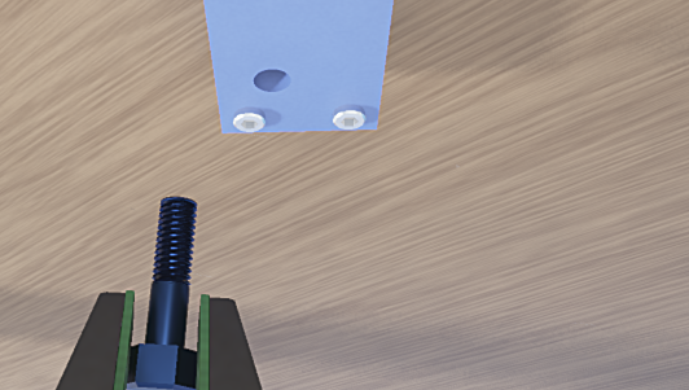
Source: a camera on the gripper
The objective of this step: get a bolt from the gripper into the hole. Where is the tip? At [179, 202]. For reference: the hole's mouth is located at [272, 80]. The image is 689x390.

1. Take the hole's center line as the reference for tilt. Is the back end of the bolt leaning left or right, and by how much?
Left, 2.8°
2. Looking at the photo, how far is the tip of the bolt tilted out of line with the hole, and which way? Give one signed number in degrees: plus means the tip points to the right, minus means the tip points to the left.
2.8°
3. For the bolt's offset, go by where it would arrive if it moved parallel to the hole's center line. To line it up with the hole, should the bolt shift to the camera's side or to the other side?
the other side
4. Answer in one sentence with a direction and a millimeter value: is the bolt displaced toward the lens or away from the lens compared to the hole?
It is displaced 2.6 mm toward the lens.
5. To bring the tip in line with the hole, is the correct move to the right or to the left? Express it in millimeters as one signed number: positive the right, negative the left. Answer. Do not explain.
14.9
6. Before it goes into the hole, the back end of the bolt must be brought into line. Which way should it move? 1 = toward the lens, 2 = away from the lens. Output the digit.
1
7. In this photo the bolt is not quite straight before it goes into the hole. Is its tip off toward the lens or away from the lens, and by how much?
Toward the lens, 10.3°
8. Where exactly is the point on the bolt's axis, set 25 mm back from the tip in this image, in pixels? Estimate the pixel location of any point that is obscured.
[162, 370]
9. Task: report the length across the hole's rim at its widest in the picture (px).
37 px
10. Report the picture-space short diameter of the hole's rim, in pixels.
23 px
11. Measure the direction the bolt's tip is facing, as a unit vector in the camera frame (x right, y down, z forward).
[0.07, -0.89, 0.45]
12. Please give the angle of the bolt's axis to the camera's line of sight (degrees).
71.7°
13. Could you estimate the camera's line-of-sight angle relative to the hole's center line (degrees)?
52.6°
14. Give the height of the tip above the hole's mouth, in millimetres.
26.1 mm
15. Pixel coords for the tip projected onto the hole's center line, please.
[274, 212]
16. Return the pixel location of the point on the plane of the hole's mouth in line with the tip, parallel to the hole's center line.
[187, 69]
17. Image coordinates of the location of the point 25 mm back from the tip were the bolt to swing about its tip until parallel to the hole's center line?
[169, 363]
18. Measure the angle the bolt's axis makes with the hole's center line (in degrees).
10.7°
